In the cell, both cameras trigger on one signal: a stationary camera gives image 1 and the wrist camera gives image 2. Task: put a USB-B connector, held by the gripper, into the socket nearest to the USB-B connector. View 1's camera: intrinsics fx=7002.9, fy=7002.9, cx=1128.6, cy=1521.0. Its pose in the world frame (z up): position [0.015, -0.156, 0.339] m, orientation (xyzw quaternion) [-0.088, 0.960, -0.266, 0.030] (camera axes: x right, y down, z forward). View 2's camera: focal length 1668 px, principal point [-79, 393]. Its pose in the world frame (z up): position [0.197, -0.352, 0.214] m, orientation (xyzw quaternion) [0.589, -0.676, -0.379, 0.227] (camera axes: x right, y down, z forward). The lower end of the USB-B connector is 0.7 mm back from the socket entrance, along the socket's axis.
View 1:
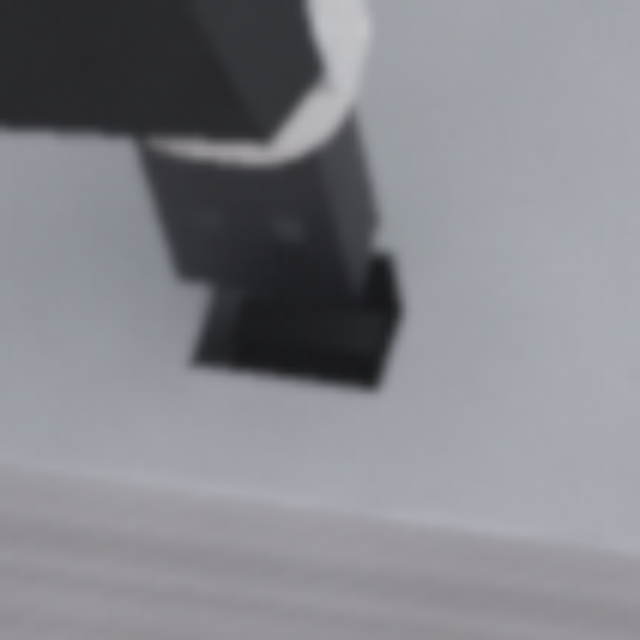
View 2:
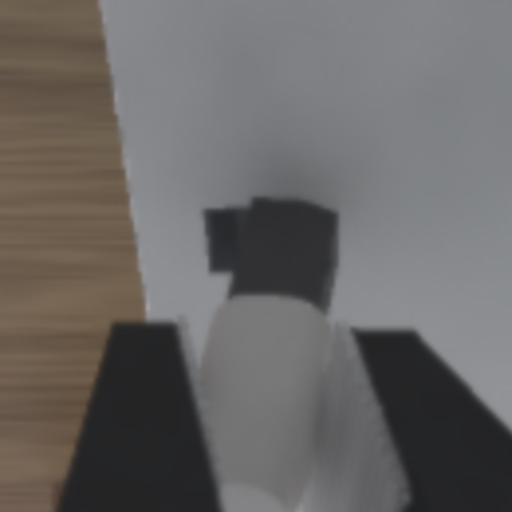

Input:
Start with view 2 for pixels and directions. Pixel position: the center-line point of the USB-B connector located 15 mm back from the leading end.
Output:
[267, 362]
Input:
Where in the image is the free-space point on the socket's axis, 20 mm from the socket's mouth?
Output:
[245, 419]
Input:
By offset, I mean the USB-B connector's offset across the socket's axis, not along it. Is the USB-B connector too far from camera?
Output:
No
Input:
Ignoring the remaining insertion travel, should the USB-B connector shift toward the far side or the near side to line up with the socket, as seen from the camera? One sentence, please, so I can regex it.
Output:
It should shift toward the far side.
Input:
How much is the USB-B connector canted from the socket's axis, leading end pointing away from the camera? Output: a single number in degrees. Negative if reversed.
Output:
0
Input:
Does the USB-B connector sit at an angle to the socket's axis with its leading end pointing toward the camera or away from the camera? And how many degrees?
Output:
0°
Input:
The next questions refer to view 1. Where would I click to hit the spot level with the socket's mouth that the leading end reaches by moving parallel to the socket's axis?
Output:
[289, 235]
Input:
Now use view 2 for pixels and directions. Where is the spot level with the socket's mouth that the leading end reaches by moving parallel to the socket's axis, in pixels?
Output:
[296, 224]
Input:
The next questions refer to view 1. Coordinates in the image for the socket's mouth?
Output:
[305, 311]
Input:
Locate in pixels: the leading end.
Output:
[287, 224]
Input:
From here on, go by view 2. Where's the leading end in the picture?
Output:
[296, 230]
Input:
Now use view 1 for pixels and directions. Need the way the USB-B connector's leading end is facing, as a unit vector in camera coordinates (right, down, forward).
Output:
[0.04, 0.38, 0.92]
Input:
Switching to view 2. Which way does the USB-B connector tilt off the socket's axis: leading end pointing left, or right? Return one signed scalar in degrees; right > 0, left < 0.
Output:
9
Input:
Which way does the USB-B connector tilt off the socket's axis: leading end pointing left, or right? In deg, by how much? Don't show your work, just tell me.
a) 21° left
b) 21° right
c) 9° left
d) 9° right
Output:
d
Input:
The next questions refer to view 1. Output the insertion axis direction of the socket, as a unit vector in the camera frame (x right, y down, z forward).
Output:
[0.01, 0.52, 0.86]
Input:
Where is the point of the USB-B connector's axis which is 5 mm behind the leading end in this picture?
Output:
[268, 159]
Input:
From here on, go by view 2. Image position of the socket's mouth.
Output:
[250, 240]
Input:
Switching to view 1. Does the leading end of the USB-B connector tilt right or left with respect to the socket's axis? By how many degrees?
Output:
3° right
